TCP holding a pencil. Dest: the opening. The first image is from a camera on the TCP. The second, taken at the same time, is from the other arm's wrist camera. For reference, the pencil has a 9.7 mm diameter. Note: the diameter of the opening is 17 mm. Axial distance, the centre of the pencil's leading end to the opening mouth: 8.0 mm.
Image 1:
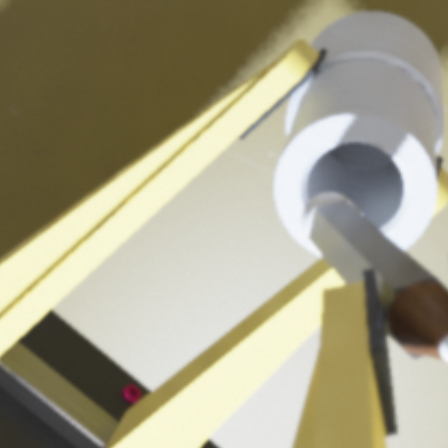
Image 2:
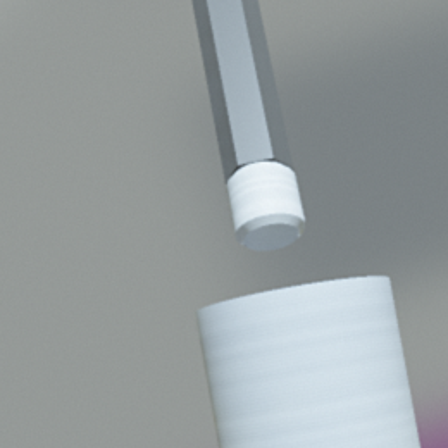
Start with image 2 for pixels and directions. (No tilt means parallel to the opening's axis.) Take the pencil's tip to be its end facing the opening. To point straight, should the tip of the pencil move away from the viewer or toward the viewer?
away
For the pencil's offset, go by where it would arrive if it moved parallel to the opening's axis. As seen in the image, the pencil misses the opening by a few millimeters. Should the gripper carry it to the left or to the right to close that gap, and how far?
To the right, 1.4 mm
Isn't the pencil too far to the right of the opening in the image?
No
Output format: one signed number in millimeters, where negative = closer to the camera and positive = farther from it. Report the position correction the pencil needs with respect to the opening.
4.4
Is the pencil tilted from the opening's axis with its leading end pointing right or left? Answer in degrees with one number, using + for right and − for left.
1
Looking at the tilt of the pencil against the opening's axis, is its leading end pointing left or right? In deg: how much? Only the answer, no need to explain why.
1° right
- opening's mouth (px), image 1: [355, 190]
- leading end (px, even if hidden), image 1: [328, 220]
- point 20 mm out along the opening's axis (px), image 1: [348, 237]
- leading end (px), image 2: [271, 237]
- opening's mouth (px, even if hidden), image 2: [292, 296]
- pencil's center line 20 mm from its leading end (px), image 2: [247, 113]
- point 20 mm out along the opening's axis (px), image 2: [267, 156]
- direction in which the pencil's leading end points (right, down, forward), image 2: [0.20, 0.91, -0.35]
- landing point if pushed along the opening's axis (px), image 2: [281, 295]
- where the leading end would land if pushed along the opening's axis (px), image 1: [331, 202]
